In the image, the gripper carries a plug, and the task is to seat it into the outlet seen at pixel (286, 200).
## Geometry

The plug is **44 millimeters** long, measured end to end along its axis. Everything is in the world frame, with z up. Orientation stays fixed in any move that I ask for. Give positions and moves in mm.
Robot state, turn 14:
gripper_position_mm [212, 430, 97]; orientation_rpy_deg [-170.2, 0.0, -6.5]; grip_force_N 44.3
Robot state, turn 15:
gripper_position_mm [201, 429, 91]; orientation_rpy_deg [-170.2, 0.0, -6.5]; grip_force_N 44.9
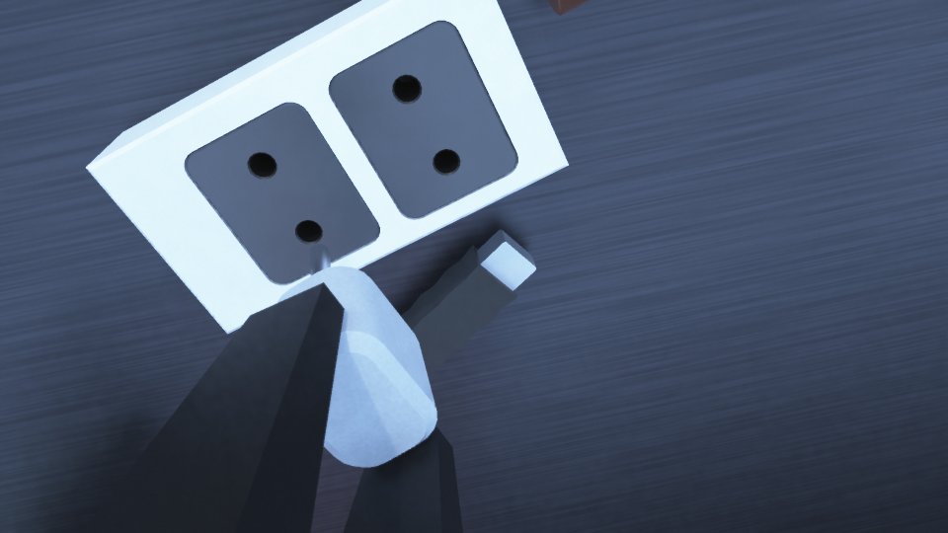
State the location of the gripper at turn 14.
[212, 430, 97]

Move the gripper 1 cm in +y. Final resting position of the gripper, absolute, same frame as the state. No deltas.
[201, 439, 91]
